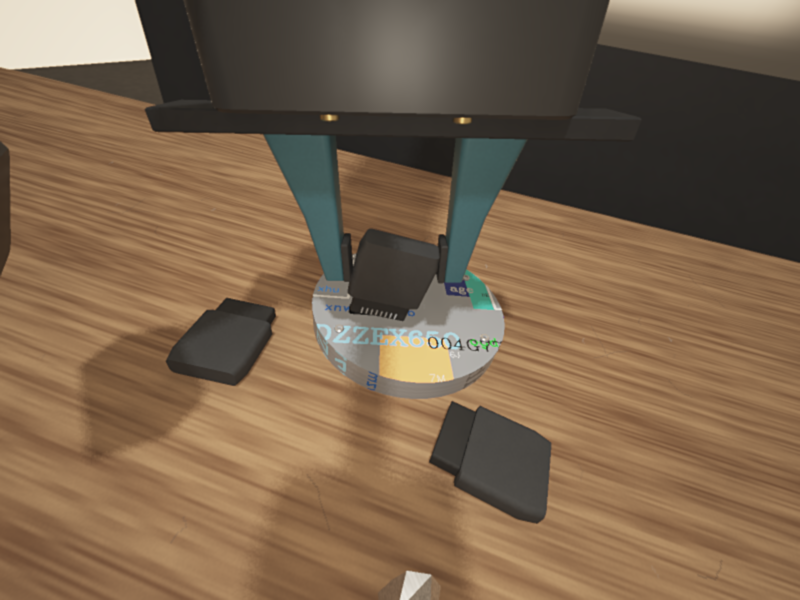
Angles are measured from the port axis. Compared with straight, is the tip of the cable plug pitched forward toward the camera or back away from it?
The tip is pitched back away from the camera.
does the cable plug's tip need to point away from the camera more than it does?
no
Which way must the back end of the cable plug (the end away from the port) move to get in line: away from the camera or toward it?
Away from the camera
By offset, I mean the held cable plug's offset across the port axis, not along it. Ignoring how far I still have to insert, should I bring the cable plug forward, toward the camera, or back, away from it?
I should bring it back.
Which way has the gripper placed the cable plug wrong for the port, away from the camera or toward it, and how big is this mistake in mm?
Toward the camera, 9 mm.
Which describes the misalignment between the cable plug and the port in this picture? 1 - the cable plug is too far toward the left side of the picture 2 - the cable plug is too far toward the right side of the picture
2
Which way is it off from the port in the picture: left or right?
Right
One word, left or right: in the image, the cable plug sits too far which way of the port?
right
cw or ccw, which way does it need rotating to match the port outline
ccw
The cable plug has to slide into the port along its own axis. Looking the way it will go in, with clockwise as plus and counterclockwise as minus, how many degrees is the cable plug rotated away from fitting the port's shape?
+2°
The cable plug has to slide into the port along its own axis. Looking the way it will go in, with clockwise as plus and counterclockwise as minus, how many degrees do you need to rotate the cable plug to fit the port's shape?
-2°
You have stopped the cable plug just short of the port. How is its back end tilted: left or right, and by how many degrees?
Right, 9°
